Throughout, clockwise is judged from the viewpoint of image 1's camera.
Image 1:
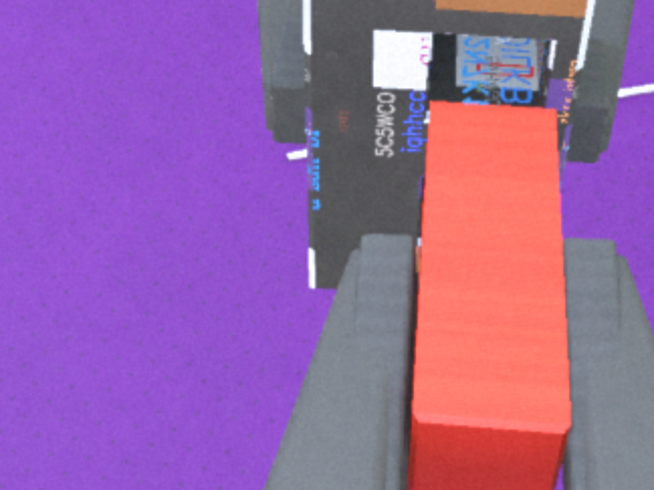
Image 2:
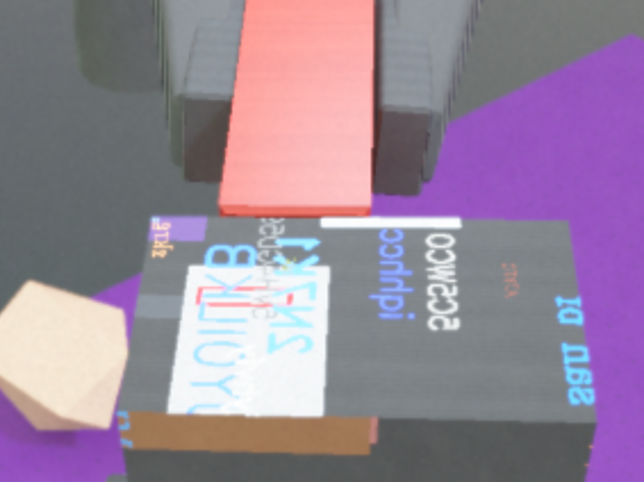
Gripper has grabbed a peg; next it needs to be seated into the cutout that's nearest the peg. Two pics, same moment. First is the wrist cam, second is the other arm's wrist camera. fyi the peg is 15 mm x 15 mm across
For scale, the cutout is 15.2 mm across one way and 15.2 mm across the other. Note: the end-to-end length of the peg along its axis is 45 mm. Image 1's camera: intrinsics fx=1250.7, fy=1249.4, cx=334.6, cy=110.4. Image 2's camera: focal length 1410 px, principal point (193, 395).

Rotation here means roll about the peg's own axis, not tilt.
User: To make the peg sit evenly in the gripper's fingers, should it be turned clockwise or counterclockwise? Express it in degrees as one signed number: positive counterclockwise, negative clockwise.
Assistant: 4

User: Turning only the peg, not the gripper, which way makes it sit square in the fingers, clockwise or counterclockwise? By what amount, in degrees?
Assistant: Counterclockwise, 4°

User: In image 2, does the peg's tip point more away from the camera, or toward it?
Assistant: Toward
